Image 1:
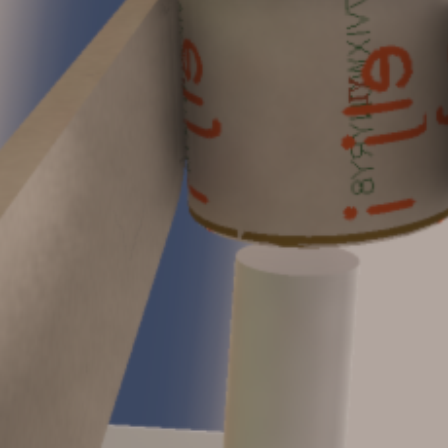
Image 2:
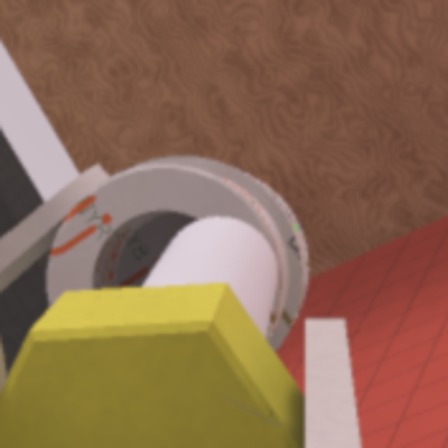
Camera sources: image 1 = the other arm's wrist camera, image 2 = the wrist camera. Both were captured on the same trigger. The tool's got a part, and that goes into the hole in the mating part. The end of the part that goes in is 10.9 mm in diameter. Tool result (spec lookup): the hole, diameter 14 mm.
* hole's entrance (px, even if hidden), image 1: (328, 202)
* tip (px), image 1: (298, 257)
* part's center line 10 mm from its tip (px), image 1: (290, 368)
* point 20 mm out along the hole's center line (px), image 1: (336, 425)
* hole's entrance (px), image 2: (164, 282)
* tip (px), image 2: (219, 274)
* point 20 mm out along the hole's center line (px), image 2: (141, 289)
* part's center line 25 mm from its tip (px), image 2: (199, 323)
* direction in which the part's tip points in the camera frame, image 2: [0.02, -0.17, 0.99]
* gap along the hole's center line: 6.7 mm
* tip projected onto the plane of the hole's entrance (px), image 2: (224, 272)
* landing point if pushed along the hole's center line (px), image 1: (295, 184)

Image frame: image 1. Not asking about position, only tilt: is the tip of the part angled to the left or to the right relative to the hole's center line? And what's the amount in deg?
6 degrees right

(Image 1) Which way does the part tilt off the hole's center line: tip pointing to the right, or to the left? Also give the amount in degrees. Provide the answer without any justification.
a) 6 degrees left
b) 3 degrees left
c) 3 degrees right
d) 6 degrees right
d

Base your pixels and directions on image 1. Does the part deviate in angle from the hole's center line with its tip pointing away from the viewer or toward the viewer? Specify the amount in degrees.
4 degrees away

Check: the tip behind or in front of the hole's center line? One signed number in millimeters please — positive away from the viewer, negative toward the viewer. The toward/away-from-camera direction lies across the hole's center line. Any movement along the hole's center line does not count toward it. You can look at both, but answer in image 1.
5.3
